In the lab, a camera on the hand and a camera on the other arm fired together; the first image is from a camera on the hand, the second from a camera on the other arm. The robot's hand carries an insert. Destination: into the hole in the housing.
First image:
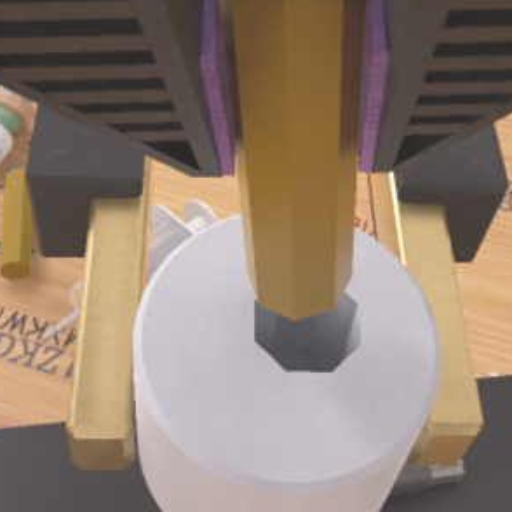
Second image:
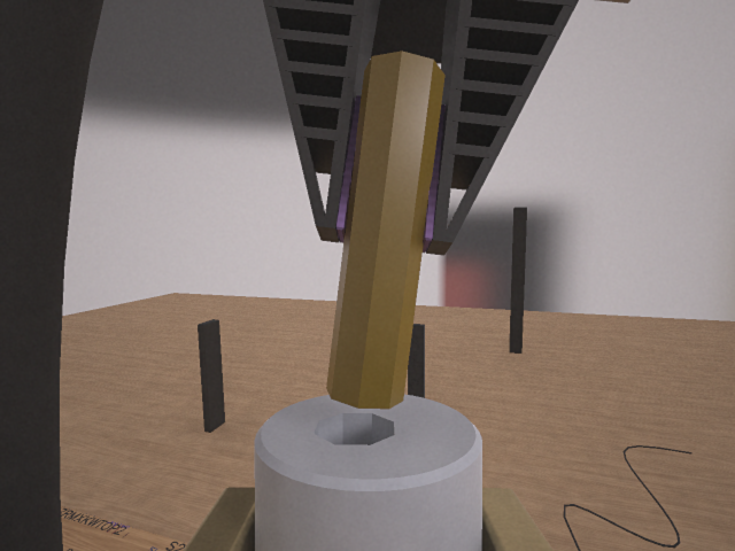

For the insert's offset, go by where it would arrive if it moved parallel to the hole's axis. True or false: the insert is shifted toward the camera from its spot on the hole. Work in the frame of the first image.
False
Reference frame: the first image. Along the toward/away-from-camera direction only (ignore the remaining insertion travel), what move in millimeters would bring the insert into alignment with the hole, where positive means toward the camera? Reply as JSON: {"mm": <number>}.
{"mm": 2.8}
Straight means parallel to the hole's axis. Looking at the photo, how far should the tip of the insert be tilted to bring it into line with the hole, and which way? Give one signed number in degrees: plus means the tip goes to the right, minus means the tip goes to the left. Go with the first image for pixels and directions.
-7.1°
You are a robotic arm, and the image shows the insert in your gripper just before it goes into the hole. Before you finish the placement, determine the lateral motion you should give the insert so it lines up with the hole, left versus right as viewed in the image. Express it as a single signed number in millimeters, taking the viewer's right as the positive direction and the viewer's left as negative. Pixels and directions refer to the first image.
+2.6 mm
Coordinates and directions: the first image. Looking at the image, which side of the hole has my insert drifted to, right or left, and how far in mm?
Left, 2.6 mm
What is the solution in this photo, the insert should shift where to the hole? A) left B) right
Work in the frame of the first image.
B
